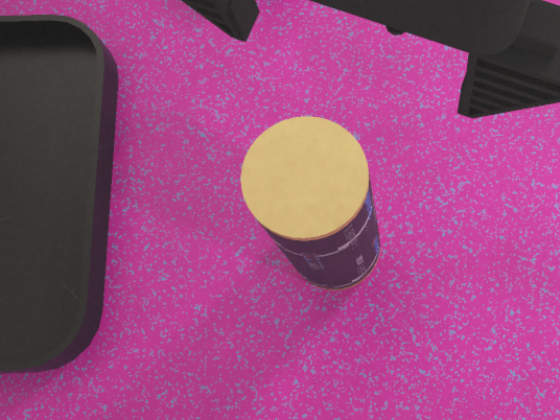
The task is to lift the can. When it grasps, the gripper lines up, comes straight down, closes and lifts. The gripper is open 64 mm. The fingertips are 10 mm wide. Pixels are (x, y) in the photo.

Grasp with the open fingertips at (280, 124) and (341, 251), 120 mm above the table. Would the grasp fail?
No
